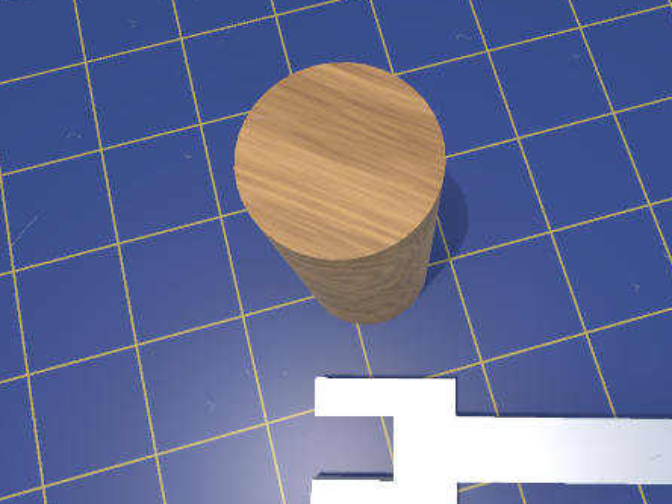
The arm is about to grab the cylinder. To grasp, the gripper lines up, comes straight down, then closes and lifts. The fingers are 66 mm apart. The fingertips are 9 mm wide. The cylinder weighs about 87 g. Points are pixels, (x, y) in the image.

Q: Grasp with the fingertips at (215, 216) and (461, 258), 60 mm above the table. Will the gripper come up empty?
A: No.
